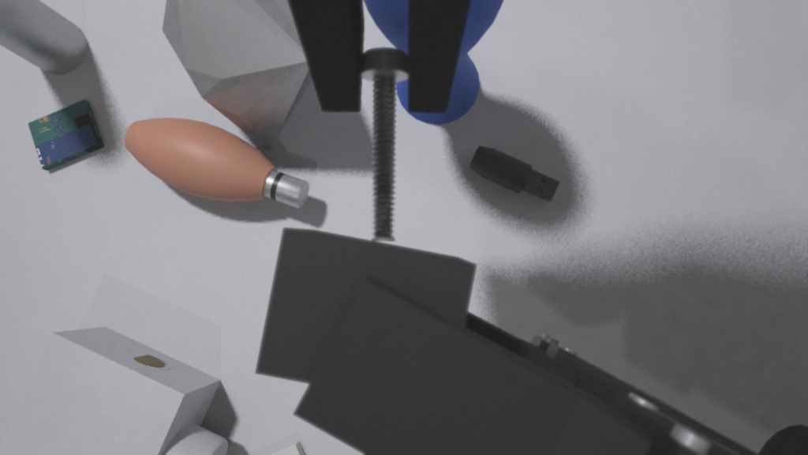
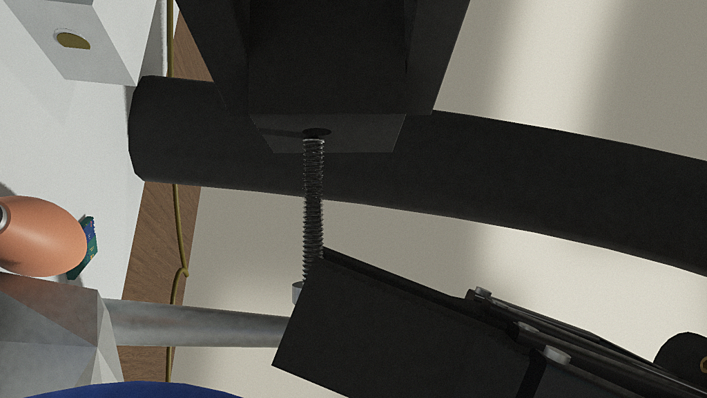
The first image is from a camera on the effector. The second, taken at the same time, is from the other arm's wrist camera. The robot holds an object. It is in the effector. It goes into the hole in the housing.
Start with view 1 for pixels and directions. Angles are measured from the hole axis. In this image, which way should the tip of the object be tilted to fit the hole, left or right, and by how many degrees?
Left, 10 degrees
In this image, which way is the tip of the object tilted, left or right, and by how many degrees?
Right, 10 degrees
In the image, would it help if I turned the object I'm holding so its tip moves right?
No
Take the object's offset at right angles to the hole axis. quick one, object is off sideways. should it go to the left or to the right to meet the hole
to the right
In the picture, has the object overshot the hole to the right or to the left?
It has overshot to the left.
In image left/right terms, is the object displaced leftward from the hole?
Yes
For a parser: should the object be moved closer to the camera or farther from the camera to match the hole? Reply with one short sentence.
It should be moved closer to the camera.
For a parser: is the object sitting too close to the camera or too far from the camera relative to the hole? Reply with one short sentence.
It is too far from the camera.
